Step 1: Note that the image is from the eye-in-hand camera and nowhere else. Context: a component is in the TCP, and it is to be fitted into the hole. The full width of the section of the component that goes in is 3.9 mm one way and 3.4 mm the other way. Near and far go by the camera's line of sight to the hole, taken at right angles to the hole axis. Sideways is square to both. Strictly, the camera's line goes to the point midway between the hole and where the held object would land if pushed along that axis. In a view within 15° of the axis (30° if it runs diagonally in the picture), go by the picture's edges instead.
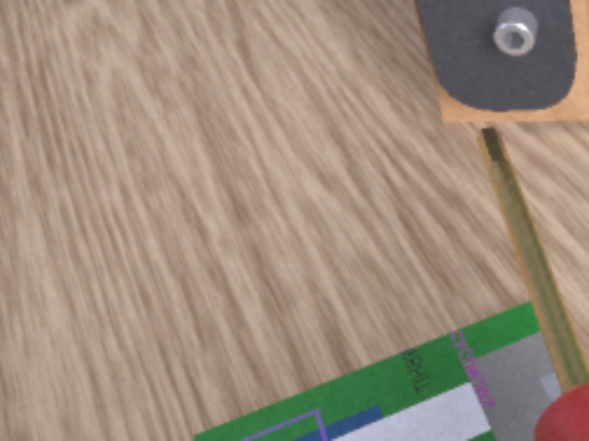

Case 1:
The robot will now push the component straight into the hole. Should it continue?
Not yet. Tilt the component's tail end 17.9° left and 11.5° farther from the camera, pivoting on its tip. Then guide it straight in.

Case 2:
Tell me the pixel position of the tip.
(488, 135)

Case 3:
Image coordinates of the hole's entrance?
(513, 40)

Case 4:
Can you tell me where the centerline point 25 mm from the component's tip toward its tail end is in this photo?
(521, 229)

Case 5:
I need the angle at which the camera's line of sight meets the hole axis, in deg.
34.7

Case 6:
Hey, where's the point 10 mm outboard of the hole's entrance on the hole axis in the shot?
(505, 72)

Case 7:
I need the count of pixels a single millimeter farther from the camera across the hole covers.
4.5

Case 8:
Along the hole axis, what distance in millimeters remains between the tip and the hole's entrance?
27.6 mm

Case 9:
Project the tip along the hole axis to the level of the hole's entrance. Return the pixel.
(513, 40)
